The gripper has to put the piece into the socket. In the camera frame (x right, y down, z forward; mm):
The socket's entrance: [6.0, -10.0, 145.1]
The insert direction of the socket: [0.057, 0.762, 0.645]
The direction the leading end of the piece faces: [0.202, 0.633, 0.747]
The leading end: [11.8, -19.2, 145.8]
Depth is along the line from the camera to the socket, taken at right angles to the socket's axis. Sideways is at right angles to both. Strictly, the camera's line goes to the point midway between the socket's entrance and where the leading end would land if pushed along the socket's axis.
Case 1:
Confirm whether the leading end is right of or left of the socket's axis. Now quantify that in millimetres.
6 mm right
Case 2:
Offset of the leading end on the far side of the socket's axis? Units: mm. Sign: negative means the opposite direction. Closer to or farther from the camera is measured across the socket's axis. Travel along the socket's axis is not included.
+7
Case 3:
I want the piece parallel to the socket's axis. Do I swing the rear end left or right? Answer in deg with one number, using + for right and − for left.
+8.1
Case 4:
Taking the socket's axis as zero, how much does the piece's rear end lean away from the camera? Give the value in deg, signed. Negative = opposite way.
-9.7
